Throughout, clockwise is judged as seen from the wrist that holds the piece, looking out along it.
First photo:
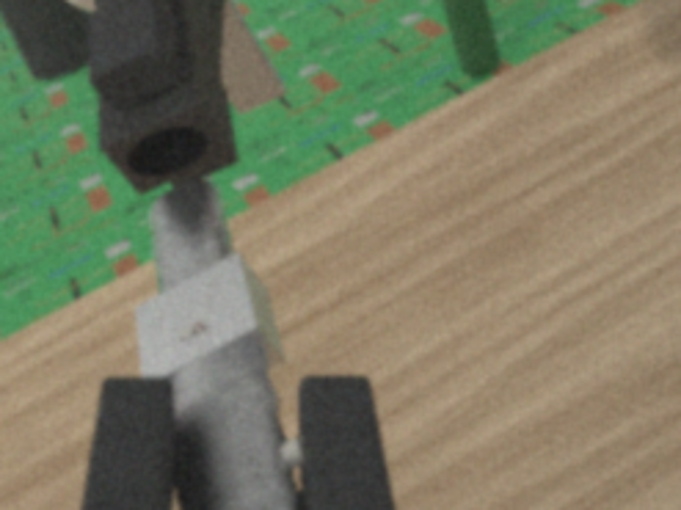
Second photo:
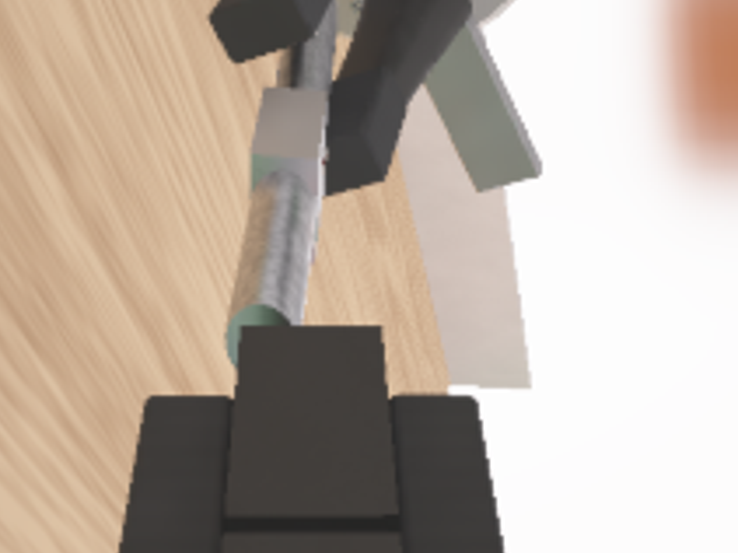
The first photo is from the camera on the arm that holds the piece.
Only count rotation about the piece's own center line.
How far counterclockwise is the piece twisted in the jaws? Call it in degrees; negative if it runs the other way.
28.5
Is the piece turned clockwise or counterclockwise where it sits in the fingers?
counterclockwise
